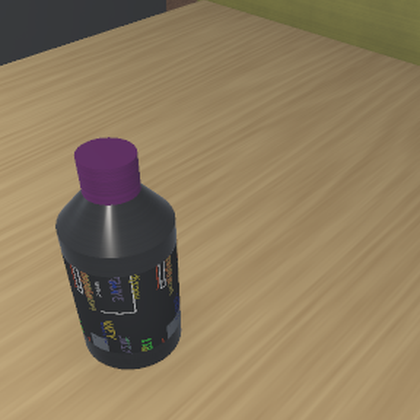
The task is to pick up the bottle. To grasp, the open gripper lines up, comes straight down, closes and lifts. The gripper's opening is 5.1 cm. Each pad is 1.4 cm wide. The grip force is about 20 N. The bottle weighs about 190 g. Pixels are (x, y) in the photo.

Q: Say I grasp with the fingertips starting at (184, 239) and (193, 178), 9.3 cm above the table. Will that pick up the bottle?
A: No.
